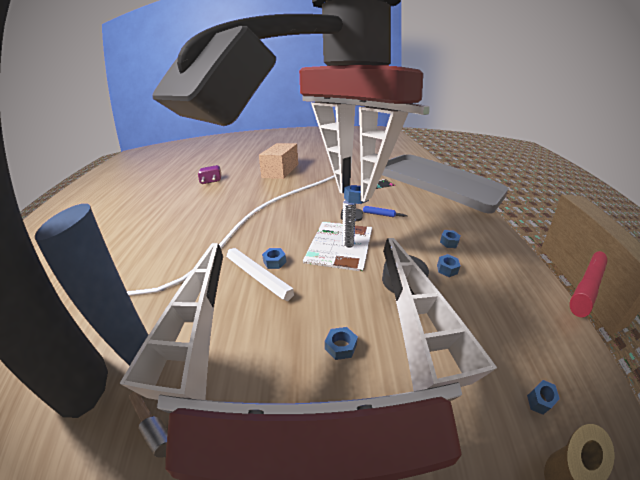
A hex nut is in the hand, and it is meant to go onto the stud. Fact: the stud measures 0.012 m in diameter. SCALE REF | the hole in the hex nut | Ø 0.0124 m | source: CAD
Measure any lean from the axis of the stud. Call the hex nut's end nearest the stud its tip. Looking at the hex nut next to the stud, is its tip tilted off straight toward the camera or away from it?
Its tip is tilted off toward the camera.
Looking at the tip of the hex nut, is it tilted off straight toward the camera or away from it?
Toward
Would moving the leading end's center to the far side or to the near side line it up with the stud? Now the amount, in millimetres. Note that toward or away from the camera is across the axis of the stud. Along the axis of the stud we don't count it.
far side, 5.7 mm
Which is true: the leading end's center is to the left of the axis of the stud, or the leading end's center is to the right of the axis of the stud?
right
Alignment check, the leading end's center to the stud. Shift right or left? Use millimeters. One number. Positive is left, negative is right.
5.8
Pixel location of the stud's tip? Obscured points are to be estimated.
[349, 201]
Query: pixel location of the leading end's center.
[356, 199]
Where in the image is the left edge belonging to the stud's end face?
[343, 201]
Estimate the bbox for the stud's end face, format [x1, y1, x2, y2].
[343, 199, 356, 204]
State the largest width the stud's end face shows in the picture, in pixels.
13 px
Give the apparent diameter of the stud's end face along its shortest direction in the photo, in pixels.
6 px
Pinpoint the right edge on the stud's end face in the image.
[356, 202]
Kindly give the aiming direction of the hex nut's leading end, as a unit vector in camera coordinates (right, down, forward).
[-0.01, 0.87, 0.50]
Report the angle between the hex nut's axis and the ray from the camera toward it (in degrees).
68.9°
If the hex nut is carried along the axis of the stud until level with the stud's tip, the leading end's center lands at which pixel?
[356, 204]
